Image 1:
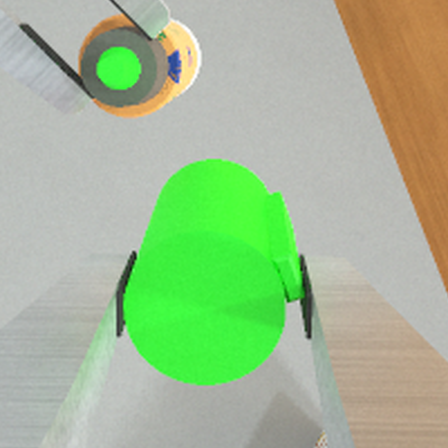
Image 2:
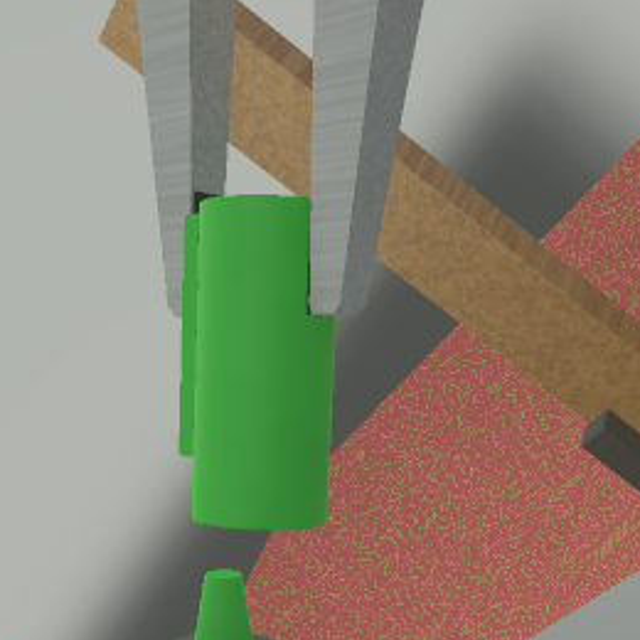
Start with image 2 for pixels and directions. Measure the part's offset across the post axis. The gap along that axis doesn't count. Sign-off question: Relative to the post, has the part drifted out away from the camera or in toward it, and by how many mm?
Out away from the camera, 30 mm
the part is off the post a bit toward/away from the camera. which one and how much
away, 30 mm
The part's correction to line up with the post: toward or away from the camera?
Toward
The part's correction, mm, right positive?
-5 mm
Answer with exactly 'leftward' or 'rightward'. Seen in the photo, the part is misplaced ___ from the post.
rightward
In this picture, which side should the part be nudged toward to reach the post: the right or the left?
It should be nudged toward the left.
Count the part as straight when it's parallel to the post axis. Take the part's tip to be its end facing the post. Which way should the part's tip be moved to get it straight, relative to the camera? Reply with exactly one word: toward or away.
away
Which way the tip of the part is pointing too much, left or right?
It points too much to the left.
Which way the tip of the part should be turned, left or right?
It should be turned to the right.
